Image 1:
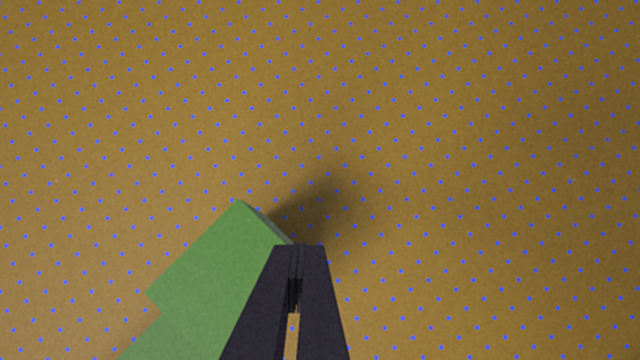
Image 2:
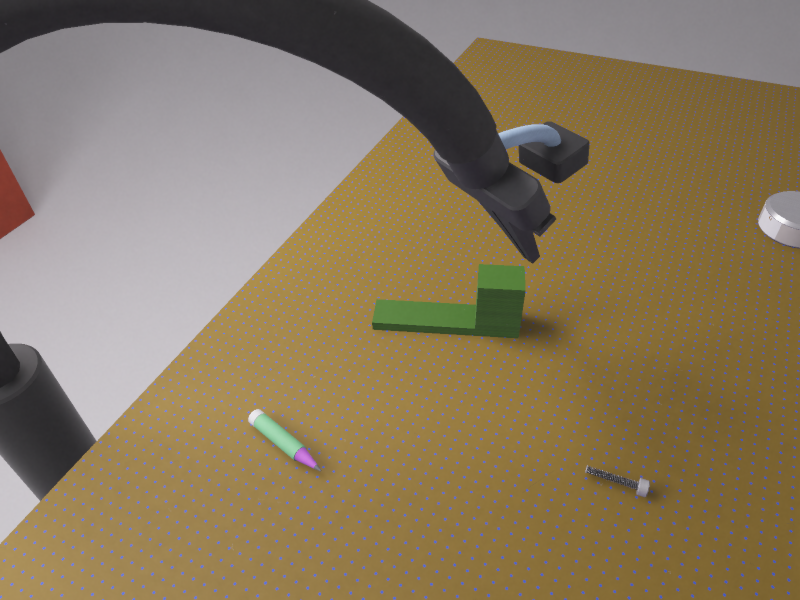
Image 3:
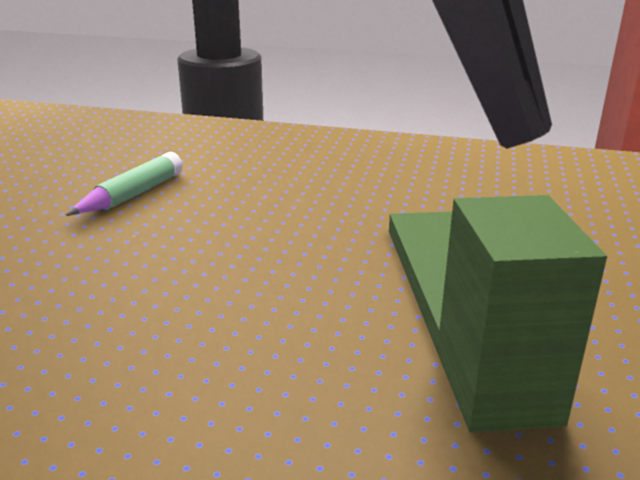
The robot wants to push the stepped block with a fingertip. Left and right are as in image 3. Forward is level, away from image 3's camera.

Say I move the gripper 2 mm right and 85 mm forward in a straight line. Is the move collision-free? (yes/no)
yes
